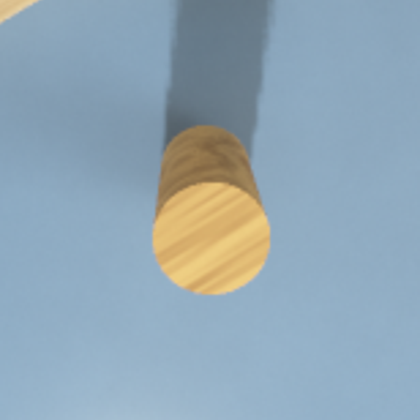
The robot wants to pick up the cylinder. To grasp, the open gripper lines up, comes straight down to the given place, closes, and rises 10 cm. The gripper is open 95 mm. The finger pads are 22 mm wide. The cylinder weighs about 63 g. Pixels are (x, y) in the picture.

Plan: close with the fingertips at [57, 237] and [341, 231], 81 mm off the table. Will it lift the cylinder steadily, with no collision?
Yes
